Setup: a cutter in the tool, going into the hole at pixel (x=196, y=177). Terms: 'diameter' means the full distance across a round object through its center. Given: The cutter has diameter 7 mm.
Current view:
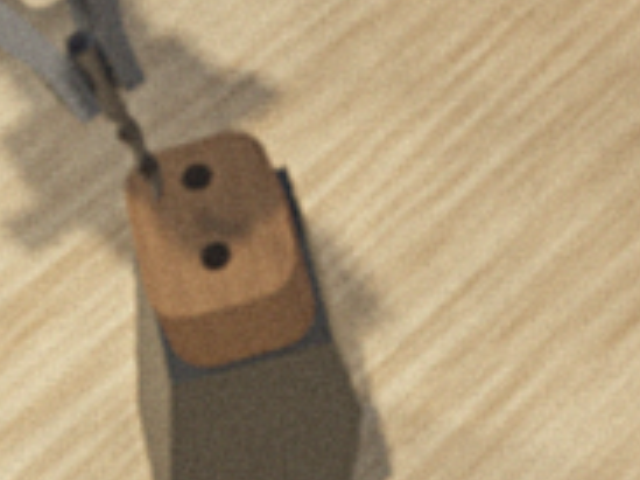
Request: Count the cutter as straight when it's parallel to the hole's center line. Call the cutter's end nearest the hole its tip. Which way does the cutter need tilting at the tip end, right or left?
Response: Left
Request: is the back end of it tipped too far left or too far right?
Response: left
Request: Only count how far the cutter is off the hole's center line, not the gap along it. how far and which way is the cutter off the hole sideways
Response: 11 mm left
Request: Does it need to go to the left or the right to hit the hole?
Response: right
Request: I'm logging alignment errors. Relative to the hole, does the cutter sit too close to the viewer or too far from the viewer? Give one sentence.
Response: It sits too close to the viewer.
